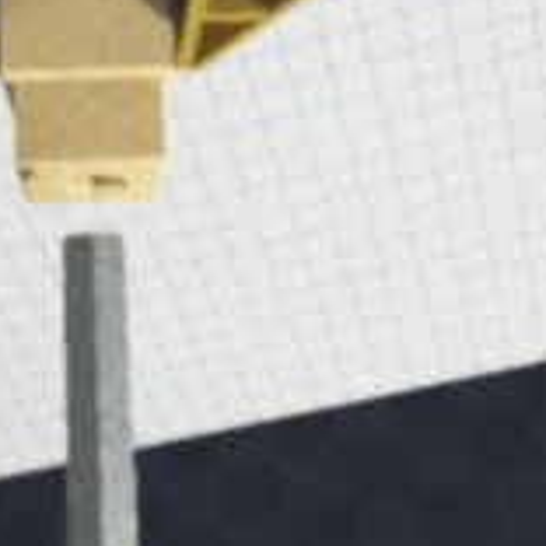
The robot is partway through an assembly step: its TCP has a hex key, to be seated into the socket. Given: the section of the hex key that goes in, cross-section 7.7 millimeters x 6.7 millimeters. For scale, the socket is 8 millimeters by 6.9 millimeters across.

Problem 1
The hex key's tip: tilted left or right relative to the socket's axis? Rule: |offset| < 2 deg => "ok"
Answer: ok
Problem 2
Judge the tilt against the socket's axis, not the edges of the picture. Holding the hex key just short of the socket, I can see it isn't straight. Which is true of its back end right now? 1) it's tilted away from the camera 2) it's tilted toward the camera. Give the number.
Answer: 1
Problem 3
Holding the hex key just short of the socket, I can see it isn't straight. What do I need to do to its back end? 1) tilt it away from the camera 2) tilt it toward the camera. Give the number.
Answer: 2
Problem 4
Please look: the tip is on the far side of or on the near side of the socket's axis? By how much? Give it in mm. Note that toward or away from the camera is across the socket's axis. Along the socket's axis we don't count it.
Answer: 10.0 mm to the near side
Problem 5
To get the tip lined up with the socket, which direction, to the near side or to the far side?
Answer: Far side
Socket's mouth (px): [91, 184]
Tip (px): [92, 236]
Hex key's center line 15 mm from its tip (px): [97, 381]
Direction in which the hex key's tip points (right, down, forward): [-0.04, -0.96, 0.28]
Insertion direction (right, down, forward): [-0.04, -0.93, 0.37]
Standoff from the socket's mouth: 8.4 mm
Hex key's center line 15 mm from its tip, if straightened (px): [97, 380]
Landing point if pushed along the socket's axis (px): [90, 161]
